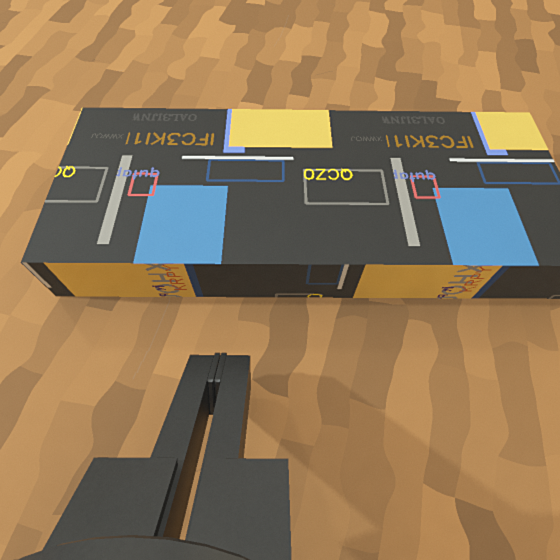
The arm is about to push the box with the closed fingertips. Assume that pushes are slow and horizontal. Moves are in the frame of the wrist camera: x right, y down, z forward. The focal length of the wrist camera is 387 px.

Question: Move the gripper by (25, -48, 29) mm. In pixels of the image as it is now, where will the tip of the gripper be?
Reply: (293, 232)

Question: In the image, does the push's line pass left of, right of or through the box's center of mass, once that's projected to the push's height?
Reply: Through it

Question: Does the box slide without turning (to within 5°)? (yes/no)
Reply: yes
